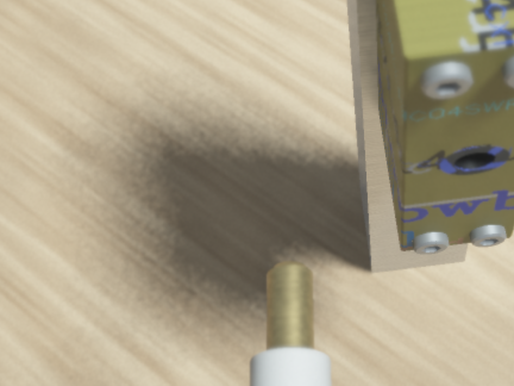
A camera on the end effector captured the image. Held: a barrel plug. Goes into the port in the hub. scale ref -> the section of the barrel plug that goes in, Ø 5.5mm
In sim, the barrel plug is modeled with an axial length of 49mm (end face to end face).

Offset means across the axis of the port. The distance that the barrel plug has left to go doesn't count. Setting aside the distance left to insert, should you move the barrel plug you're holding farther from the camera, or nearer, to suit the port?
Farther
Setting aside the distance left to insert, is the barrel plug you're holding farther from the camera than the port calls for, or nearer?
Nearer
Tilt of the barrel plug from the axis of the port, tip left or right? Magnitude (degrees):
Right, 4°
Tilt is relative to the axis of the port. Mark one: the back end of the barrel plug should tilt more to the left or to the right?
right
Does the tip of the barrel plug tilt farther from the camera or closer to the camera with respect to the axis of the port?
Farther
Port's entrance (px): [474, 160]
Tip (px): [290, 267]
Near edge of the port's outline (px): [475, 152]
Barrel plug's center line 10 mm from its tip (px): [290, 352]
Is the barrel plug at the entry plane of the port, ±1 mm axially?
No
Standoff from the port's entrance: 15.7 mm
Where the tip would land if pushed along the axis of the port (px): [279, 146]
